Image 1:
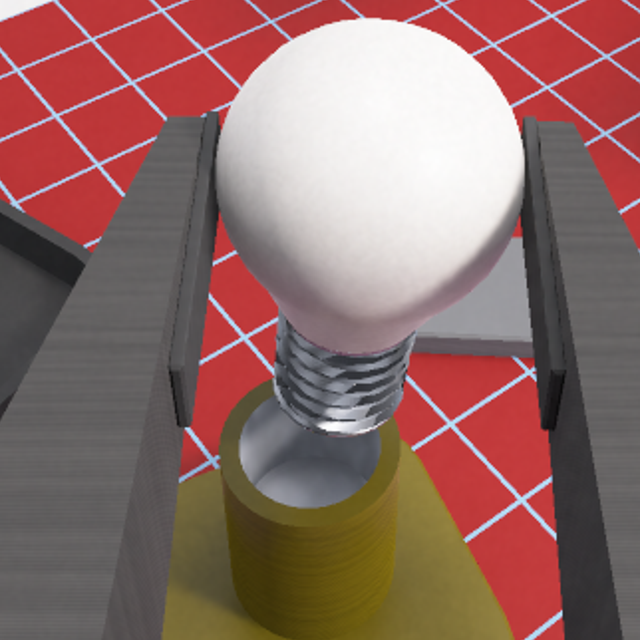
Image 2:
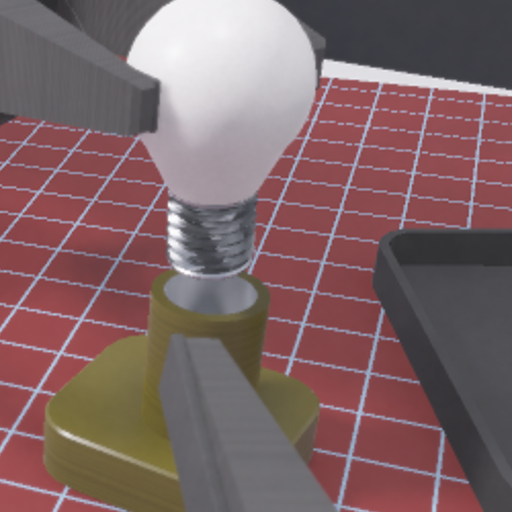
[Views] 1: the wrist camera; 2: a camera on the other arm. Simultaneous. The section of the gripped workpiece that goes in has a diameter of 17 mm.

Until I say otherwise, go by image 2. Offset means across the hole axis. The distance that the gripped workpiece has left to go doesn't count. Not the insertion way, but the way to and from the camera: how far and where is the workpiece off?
4 mm too close to the camera

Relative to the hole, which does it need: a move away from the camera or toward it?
away

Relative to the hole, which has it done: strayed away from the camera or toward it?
toward

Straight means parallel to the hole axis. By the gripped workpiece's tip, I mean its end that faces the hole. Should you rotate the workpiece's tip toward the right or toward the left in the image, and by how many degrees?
Toward the left, 3°

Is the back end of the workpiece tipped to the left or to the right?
left

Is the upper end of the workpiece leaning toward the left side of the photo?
Yes

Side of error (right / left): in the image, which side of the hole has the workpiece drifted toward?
Left

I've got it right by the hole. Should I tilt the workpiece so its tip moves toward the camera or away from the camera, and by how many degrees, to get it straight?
Tip toward the camera, 5°
